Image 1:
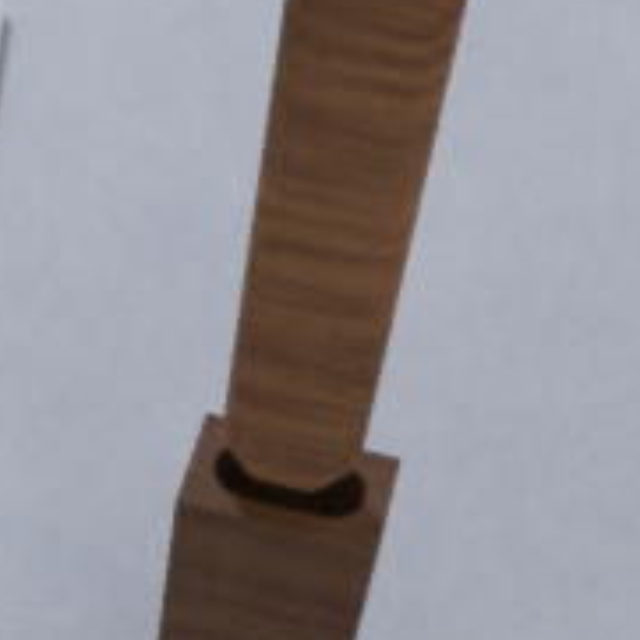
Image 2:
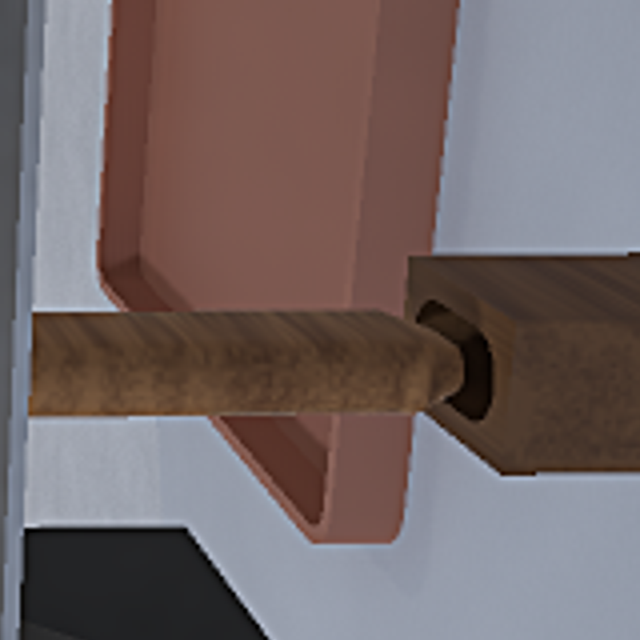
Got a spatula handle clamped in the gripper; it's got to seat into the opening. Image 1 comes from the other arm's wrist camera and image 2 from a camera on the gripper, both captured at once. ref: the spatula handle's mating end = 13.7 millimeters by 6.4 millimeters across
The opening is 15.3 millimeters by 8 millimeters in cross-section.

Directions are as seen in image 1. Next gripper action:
It's lined up and straight, so slide it straight in.
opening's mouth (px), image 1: (289,479)
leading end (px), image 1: (285,471)
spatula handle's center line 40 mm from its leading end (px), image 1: (349,134)
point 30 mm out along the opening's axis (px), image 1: (336,241)
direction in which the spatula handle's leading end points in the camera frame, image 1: [-0.02, 0.67, 0.74]
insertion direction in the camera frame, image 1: [-0.03, 0.67, 0.74]
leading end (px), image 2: (441,359)
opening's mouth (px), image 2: (452,359)
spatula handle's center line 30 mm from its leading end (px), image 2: (87,363)
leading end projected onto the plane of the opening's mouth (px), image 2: (455,359)
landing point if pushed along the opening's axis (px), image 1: (284,479)
